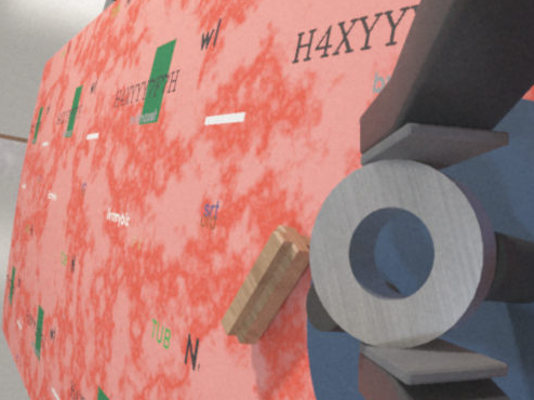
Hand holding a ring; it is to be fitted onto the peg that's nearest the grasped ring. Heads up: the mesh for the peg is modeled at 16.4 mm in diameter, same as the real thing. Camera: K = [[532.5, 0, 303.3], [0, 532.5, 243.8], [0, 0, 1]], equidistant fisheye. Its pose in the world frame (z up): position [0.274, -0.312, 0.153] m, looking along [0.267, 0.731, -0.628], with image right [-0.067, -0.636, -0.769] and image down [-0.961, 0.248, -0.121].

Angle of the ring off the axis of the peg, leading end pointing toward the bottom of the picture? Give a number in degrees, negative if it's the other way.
-3
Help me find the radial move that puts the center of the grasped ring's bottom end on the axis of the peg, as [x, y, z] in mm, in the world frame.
[-3.7, -10.3, 0.0]
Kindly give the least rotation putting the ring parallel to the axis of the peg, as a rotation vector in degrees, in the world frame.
[-16, 10, 0]
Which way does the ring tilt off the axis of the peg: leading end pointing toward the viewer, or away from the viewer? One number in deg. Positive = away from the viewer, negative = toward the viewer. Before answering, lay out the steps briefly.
If it were straight, the ring would be seen about 39° from end-on
It's seen about 21° from end-on
Its tail end leans 39 - 21 = 18° toward the viewer, so its leading end points away from the viewer
Answer: 18
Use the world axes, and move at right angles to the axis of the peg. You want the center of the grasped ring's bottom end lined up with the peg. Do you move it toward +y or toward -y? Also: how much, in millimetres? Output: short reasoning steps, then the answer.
Move toward the bottom of the picture ≈ -0.3 mm, along [-0.93, 0.37, 0.00]
Move away from the viewer ≈ -11.0 mm, along [0.37, 0.93, 0.00]
y: -0.3 × 0.37 + -11.0 × 0.93 = -10.3 mm
Answer: 10.3 mm -y
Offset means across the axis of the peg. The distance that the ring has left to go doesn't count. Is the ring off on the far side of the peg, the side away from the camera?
Yes
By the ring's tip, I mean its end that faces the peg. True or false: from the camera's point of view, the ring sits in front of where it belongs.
False
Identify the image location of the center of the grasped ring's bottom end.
(412, 253)
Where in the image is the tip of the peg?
(475, 263)
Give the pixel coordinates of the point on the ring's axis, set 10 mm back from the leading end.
(395, 253)
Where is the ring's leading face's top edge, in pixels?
(424, 168)
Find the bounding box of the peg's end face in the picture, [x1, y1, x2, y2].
[446, 227, 507, 300]
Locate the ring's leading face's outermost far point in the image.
(338, 242)
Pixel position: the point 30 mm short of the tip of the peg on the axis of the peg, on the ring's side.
(388, 248)
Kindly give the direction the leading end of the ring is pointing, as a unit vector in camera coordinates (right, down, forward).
[0.54, 0.02, 0.84]
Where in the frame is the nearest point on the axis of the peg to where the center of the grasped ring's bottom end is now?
(452, 259)
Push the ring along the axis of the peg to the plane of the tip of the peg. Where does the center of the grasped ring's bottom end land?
(437, 258)
